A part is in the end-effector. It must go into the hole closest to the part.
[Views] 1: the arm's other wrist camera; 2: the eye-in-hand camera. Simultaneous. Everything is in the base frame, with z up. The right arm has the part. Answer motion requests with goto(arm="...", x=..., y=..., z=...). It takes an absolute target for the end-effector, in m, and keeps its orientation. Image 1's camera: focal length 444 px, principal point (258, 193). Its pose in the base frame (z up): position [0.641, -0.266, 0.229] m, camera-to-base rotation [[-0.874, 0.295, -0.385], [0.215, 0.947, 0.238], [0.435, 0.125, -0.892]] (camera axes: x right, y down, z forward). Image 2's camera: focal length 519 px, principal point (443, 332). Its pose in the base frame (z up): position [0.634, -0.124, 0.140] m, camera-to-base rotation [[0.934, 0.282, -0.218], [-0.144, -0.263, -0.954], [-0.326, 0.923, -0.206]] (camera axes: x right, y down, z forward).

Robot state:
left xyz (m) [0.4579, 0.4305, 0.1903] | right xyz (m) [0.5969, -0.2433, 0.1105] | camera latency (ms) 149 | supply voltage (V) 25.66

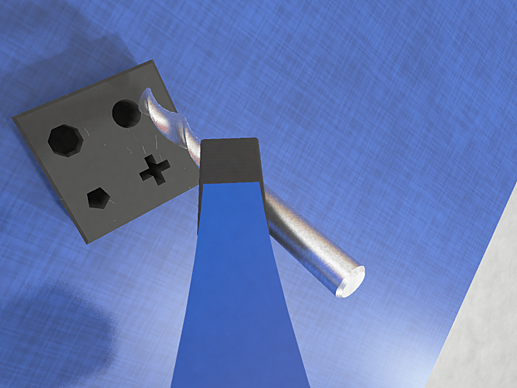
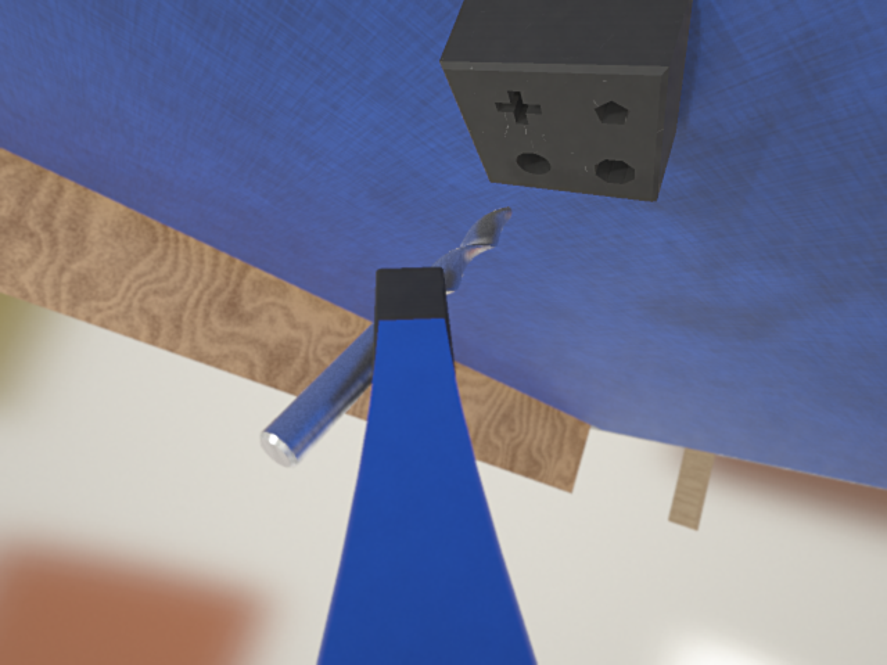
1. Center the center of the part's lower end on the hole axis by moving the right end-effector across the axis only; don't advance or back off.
goto(arm="right", x=0.6012, y=-0.2401, z=0.1105)
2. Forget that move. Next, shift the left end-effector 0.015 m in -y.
goto(arm="left", x=0.4579, y=0.4155, z=0.1903)
